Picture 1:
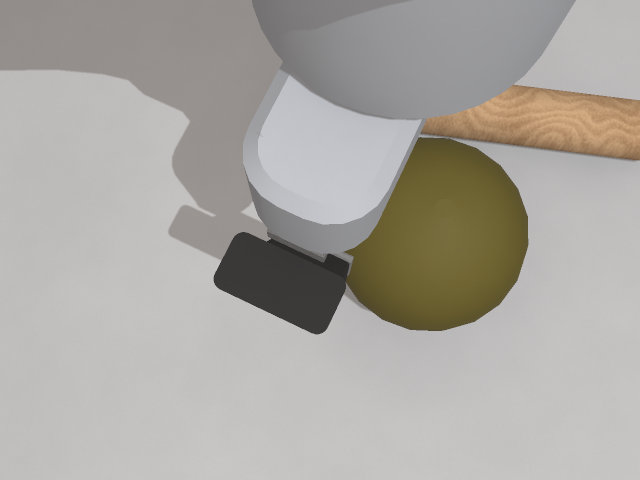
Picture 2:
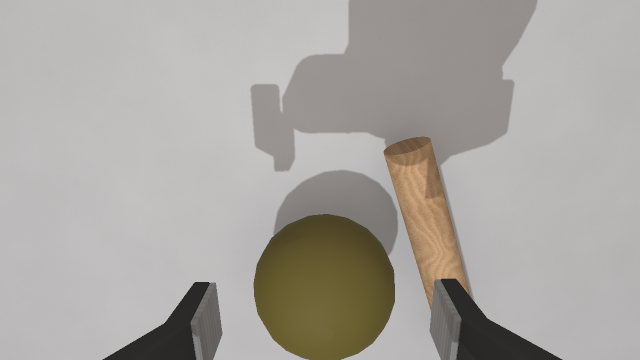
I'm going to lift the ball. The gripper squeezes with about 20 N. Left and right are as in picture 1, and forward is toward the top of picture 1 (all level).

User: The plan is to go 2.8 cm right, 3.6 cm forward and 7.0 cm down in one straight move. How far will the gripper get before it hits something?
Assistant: About 3.4 cm
